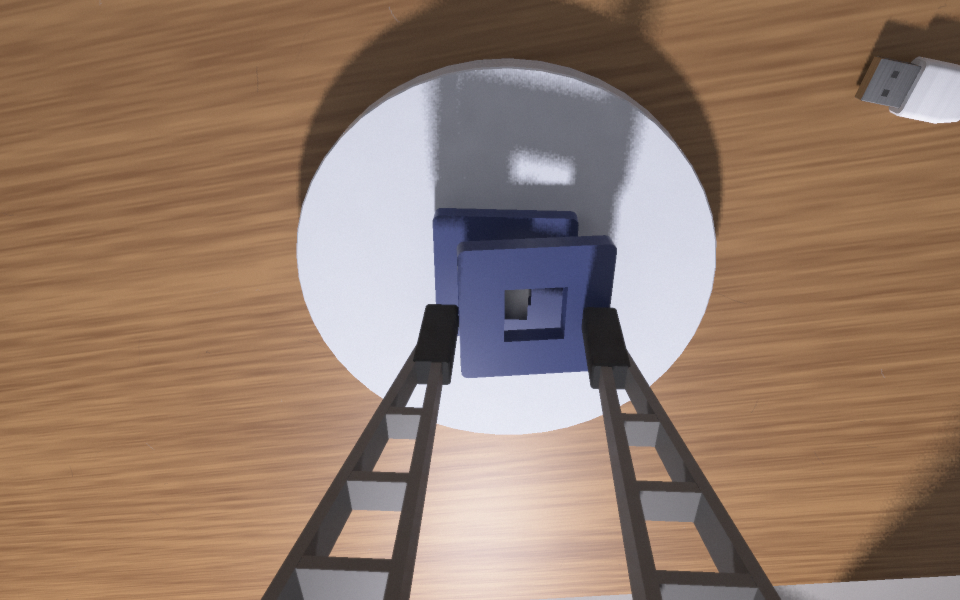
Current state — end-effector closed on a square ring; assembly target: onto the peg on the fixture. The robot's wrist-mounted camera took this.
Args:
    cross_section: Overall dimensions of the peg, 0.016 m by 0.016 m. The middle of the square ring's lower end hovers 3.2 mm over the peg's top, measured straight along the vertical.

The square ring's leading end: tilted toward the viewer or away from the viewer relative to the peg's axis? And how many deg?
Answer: 0°
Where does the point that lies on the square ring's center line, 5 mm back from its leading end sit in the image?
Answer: (534, 312)
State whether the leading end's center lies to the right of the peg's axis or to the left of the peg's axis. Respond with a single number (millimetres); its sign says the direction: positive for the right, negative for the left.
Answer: +9.2
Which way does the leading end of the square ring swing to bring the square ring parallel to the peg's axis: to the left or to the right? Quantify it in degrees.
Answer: 8° right
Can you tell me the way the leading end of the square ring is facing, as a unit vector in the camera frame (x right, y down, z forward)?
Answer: [-0.08, -0.53, 0.84]
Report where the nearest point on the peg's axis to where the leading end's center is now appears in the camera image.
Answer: (502, 303)
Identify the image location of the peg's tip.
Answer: (502, 298)
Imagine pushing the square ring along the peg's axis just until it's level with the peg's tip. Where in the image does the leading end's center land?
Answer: (531, 298)
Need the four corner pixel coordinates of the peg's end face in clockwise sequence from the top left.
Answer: (477, 275), (529, 277), (527, 320), (477, 318)
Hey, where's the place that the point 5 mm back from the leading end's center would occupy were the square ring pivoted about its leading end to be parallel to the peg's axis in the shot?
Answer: (532, 312)
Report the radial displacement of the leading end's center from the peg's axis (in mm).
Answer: 9.2
